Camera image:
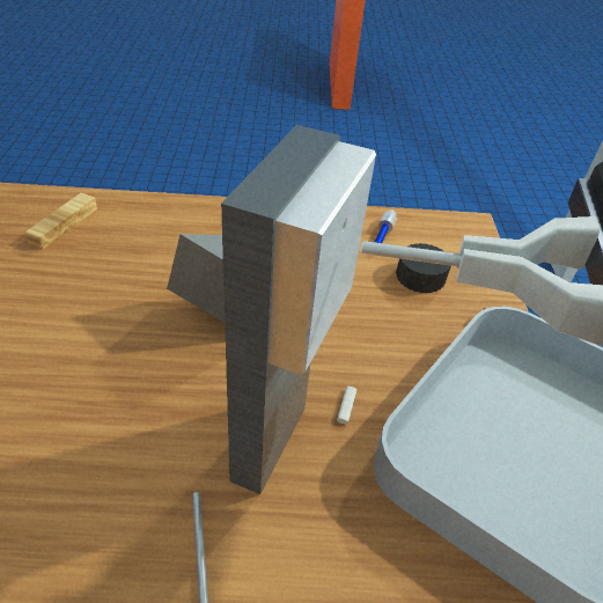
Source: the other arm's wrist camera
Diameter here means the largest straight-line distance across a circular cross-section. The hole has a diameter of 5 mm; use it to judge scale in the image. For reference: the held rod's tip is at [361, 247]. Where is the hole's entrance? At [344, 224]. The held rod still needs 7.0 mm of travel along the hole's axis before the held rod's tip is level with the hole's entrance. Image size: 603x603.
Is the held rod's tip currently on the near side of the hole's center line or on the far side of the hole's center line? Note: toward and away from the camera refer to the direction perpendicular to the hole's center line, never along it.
far side
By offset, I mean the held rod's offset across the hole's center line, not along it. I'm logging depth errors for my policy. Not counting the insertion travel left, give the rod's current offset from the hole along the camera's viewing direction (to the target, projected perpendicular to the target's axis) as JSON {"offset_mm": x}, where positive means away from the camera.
{"offset_mm": 9}
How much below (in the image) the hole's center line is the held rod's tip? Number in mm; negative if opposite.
6
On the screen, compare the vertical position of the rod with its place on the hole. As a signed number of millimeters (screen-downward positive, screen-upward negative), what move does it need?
-6 mm
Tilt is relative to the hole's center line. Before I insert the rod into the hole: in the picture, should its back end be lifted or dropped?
Dropped
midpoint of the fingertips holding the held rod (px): [460, 258]
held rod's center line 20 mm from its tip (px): [413, 254]
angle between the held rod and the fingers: 0 degrees
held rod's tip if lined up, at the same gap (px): [362, 229]
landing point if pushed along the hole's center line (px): [344, 242]
